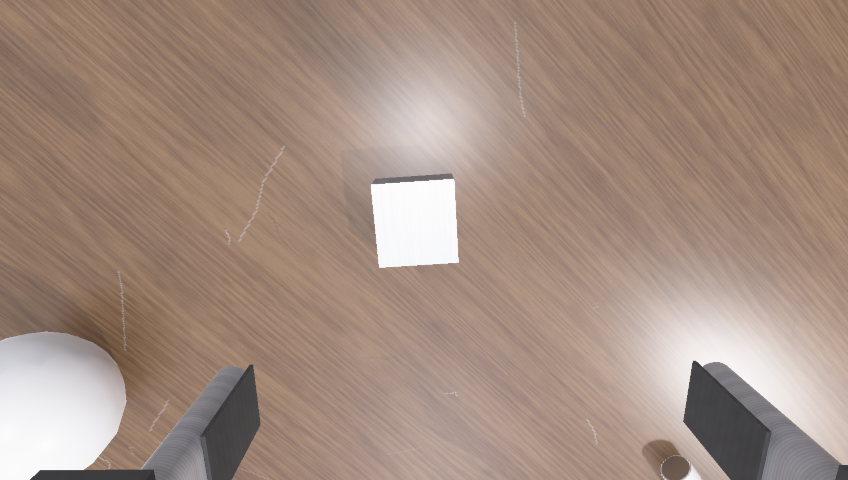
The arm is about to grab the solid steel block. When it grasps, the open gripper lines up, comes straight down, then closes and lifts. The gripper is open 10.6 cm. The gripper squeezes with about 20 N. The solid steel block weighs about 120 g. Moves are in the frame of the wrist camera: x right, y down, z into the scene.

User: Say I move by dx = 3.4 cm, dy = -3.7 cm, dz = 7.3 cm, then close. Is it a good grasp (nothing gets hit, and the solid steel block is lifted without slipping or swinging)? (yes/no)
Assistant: no
